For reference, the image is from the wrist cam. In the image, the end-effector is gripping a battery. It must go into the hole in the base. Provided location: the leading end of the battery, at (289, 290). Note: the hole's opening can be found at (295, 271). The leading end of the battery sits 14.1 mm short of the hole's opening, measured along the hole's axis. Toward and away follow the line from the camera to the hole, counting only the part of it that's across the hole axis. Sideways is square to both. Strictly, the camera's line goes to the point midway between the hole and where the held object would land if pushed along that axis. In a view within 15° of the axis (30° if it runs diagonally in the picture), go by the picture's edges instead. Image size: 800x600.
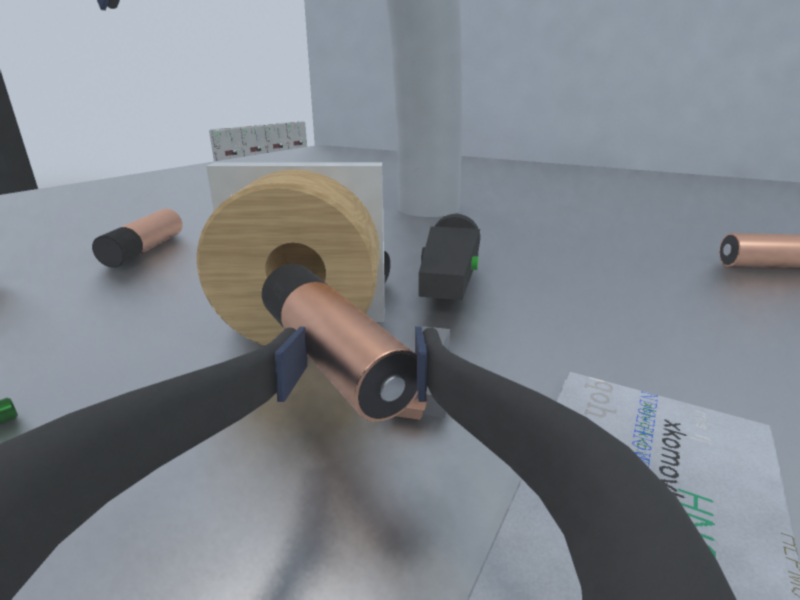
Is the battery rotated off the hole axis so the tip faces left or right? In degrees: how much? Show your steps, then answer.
Tip at (289, 290)
50 mm back along its center line: (353, 351)
If it were straight, that would be at (250, 364)
The difference has a component of 86.1 px right
At about 3.6 px/mm, that's 86.1 / 3.6 = 23.9 mm
Its rear end leans asin(23.9 / 50) = 29° that way, so its tip points left
Answer: 29 degrees left

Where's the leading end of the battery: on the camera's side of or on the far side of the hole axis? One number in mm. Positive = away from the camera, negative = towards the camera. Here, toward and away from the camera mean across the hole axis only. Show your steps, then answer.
Tip at (289, 290), hole at (295, 271)
Gap along the axis ≈ 14.1 mm
Pushed straight in, it lands at (297, 276)
Its miss has a component of 3.7 px away from the camera
Scale that way ≈ 2.31 px/mm
Offset = 3.7 / 2.31 = 1.6 mm
Answer: +1.6
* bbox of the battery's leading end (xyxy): [261, 263, 315, 316]
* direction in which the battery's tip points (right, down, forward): [-0.55, -0.37, 0.75]
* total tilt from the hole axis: 33 degrees
